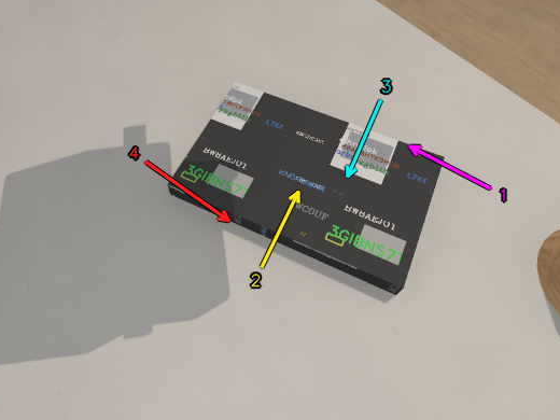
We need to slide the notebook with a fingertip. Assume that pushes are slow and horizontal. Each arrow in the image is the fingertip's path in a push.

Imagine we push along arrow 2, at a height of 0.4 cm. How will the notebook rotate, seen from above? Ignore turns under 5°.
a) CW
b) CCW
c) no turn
c
